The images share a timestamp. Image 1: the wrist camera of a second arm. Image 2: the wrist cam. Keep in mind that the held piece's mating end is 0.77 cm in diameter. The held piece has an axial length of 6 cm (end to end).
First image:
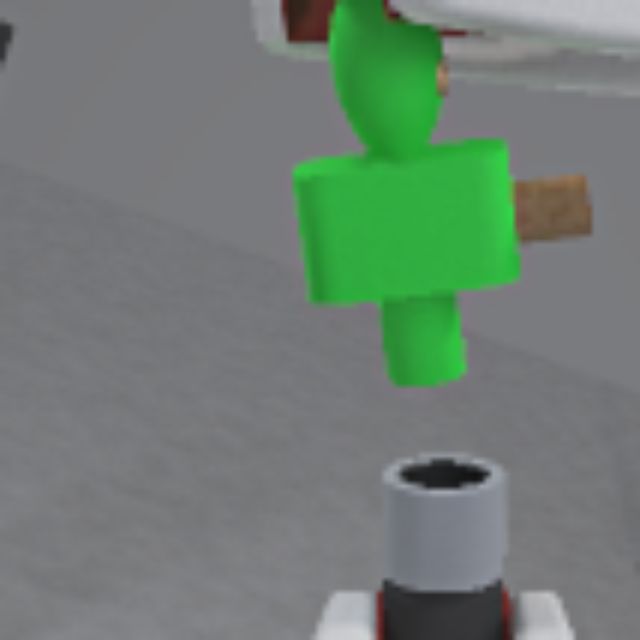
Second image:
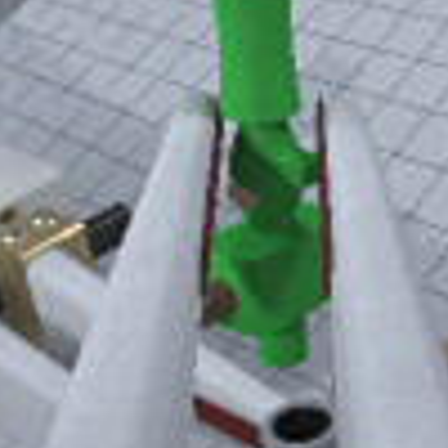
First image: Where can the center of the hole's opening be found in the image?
(443, 474)

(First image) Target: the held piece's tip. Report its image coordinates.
(427, 375)

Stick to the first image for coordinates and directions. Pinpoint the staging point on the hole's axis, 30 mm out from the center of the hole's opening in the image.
(443, 178)

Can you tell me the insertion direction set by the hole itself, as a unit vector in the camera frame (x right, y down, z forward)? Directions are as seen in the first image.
[-0.01, 0.97, 0.24]

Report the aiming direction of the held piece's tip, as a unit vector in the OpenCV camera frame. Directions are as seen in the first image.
[0.12, 0.96, 0.27]

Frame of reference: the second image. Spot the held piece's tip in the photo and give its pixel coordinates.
(283, 356)

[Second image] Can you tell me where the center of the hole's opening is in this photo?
(301, 424)

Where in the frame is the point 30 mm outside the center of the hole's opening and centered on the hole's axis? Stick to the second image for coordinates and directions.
(271, 264)

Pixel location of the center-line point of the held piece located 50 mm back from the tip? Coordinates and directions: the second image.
(255, 41)

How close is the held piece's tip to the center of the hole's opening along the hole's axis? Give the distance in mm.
11 mm

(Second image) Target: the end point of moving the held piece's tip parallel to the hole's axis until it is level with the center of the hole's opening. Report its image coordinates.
(293, 411)

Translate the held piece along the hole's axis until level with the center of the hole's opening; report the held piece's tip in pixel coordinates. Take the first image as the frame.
(427, 484)

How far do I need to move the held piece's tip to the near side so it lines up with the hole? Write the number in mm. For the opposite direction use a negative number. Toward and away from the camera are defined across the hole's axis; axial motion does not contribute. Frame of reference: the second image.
+4

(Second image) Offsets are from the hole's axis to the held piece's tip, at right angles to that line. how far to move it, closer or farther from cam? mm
closer, 4 mm

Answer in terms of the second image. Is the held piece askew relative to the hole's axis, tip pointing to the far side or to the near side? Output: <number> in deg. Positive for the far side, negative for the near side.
-5

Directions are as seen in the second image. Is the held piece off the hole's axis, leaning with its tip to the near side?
yes

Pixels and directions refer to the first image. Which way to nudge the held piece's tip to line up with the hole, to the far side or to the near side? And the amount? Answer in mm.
far side, 3 mm

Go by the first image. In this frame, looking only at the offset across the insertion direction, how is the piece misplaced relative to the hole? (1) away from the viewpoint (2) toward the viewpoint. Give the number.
2
